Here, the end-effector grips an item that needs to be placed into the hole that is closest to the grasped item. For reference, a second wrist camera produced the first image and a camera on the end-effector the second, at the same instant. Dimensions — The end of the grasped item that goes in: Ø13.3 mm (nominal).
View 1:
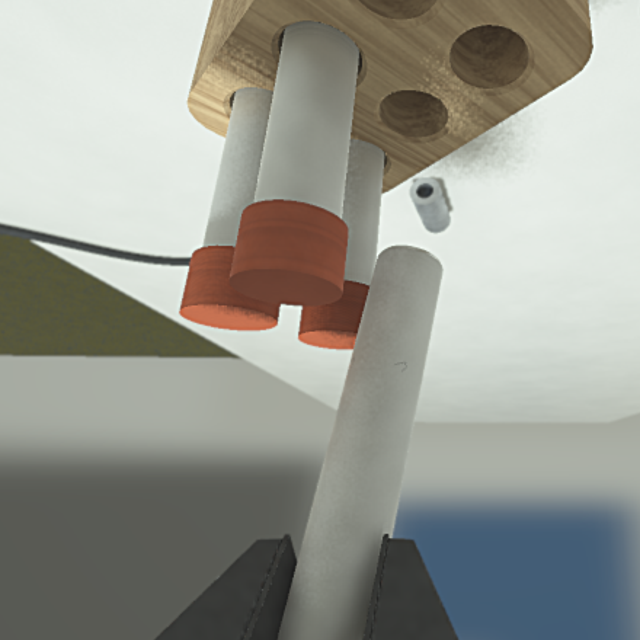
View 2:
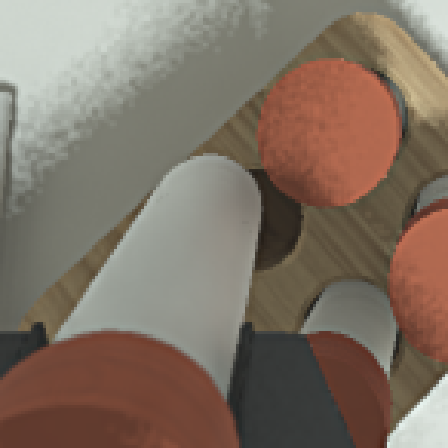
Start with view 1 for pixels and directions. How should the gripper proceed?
Tilt the item's rear end 9° right and 4° away from the camera, pivoting on its leading end. Shift the item 1 mm left and 5 mm toward the camera. Then push it straight in.
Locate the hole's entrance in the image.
(413, 118)
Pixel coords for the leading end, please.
(411, 260)
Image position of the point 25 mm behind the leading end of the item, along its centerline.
(384, 381)
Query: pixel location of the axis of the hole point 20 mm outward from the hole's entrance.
(409, 200)
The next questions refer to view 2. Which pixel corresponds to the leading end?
(207, 209)
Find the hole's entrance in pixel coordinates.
(253, 220)
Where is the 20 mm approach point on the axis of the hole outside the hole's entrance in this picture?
(225, 241)
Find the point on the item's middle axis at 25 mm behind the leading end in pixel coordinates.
(184, 265)
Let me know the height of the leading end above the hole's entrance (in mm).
31
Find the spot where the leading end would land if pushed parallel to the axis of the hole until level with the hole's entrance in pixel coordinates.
(253, 184)
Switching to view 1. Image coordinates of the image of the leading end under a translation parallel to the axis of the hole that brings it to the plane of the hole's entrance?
(417, 134)
